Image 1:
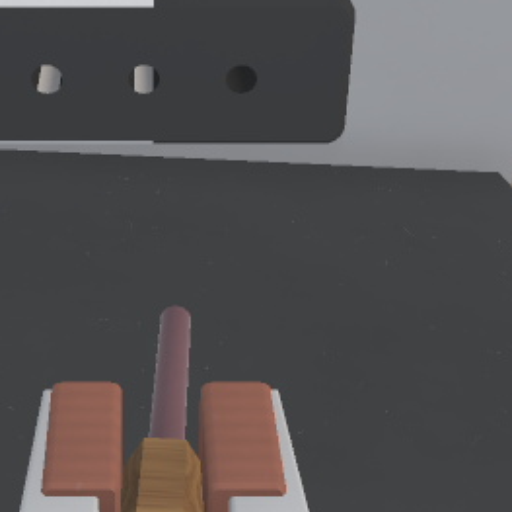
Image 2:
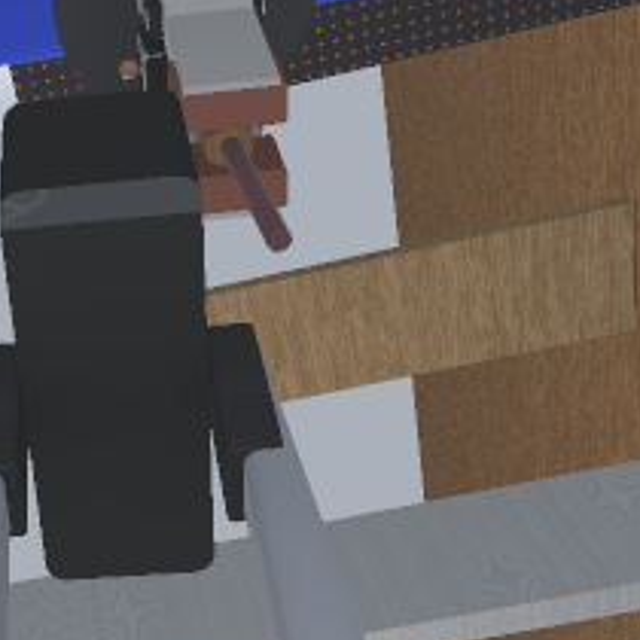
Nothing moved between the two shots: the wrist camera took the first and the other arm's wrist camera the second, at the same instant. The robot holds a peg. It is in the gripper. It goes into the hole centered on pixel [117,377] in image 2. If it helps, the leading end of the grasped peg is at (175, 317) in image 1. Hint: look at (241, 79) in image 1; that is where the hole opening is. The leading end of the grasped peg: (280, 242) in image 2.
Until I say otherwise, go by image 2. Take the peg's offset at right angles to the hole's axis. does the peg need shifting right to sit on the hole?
no
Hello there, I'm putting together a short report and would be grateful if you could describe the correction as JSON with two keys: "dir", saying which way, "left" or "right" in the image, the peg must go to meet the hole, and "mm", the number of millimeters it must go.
{"dir": "left", "mm": 31.2}
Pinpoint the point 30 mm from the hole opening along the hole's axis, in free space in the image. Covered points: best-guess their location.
(109, 283)
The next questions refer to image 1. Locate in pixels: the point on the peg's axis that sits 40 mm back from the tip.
(162, 498)
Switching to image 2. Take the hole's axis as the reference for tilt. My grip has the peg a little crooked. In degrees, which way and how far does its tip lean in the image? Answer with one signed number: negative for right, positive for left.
-6°
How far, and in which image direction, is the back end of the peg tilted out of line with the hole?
6° to the left
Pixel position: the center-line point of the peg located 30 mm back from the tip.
(236, 158)
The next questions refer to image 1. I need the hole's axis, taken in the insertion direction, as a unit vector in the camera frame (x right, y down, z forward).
[0.00, -0.44, 0.90]
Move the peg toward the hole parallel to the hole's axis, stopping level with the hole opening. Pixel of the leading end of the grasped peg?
(171, 238)
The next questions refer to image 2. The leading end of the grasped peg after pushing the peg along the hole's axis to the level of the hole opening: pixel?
(301, 308)
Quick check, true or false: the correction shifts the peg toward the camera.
False
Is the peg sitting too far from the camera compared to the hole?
No
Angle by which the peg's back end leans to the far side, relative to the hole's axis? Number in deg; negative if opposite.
-5
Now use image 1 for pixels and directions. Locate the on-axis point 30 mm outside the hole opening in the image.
(260, 179)
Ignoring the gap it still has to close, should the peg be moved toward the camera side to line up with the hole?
Yes
